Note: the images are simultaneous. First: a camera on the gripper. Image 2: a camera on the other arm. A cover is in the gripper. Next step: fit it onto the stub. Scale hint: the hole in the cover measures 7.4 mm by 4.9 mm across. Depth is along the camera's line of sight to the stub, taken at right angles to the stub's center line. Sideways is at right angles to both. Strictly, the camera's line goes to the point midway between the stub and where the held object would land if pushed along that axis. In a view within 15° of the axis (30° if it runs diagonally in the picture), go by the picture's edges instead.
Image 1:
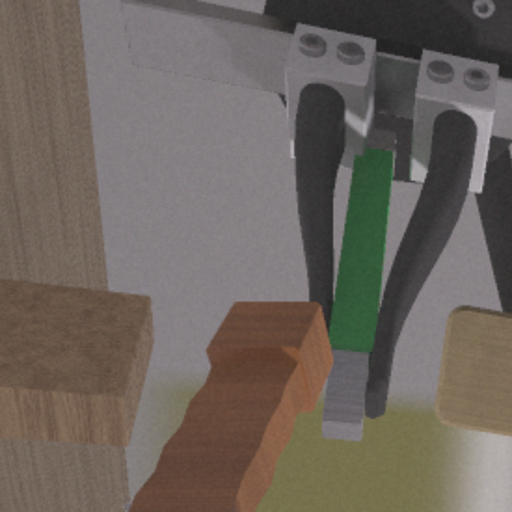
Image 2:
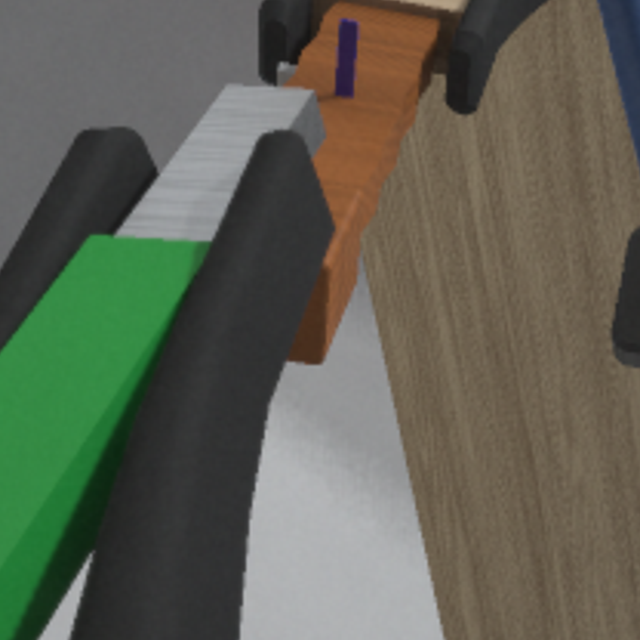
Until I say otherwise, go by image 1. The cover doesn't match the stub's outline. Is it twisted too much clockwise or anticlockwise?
anticlockwise
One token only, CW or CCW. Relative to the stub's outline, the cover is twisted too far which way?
CCW
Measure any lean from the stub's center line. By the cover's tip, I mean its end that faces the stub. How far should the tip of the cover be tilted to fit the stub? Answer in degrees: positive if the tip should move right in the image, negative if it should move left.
-9°
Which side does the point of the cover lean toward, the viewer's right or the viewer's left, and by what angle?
The viewer's right, 9°
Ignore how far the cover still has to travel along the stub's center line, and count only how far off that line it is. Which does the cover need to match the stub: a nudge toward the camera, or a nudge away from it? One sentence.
It needs a nudge away from the camera.
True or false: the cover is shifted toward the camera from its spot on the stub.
True
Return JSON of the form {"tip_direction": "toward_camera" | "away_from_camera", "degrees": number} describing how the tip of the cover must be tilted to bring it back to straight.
{"tip_direction": "toward_camera", "degrees": 6}
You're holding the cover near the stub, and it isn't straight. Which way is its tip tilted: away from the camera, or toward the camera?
away
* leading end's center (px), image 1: [284, 333]
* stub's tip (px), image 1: [341, 430]
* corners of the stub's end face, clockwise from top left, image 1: [321, 420], [362, 424], [361, 441], [321, 437]
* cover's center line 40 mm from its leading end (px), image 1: [199, 502]
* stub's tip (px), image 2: [277, 110]
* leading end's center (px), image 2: [246, 305]
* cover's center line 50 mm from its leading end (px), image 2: [374, 57]
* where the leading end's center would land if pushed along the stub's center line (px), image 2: [237, 320]
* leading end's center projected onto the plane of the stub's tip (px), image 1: [286, 325]
